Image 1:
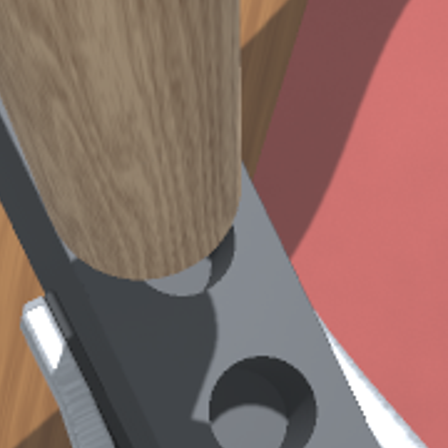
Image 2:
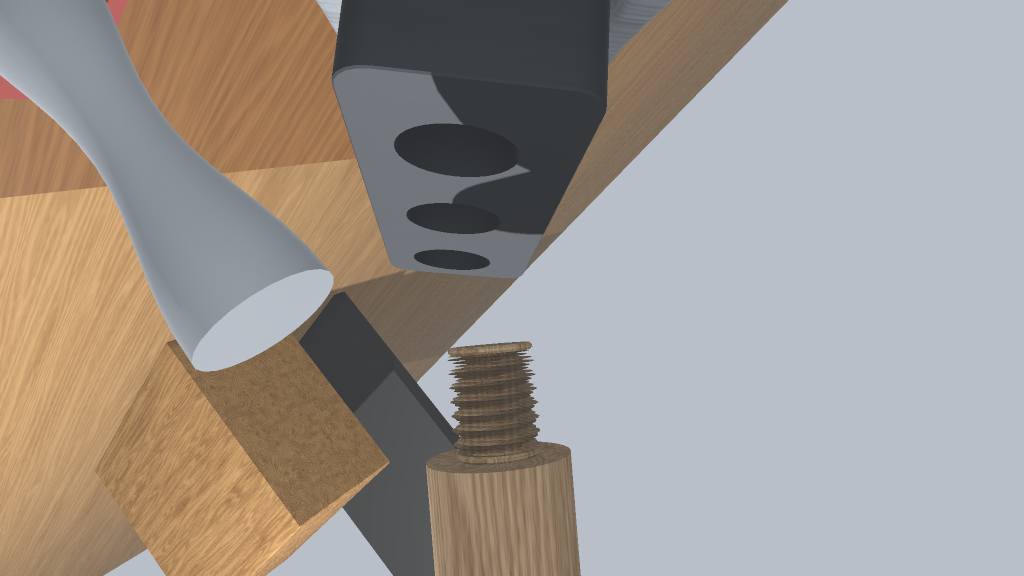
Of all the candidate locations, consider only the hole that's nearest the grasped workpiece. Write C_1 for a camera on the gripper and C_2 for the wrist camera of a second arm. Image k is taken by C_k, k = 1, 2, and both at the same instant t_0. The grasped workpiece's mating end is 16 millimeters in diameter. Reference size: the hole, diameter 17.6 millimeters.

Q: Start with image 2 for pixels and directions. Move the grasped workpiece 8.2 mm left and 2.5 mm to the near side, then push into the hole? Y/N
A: No. Tilt the grasped workpiece's back end 9 degrees left and 9 degrees to the near side, pivoting on its tip. Then make that move, and push it straight in.
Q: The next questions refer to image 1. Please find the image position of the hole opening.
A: [181, 240]
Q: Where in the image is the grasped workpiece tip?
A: [150, 221]
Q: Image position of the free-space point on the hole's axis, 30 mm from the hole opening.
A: [218, 202]
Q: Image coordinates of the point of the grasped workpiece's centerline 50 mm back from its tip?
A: [127, 108]
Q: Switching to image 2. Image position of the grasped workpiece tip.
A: [489, 345]
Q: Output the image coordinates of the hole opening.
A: [454, 219]
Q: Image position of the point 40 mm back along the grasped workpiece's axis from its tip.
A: [507, 569]
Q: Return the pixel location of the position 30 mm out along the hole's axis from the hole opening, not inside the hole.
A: [440, 383]
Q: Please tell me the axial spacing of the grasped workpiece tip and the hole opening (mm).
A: 22.4 mm
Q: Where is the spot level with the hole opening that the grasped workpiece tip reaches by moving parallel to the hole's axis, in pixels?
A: [497, 227]
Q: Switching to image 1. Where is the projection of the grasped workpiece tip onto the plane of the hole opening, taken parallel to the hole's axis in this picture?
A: [128, 249]
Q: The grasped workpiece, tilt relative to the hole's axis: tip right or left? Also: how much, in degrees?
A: Right, 12 degrees
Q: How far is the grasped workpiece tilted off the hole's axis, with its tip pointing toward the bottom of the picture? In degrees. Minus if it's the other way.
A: 4
